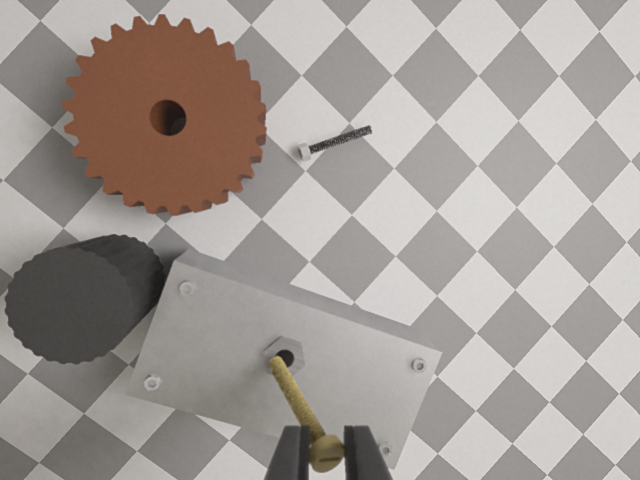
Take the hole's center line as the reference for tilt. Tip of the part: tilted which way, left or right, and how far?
16° to the left
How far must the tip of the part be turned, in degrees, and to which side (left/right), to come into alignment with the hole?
16 degrees, right
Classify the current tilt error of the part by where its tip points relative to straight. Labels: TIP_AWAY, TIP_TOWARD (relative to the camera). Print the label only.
TIP_TOWARD
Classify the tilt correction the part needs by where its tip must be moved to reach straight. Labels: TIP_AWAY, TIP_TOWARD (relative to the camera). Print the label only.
TIP_AWAY
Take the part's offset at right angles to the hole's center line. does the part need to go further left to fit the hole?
no
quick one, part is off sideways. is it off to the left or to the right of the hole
to the left
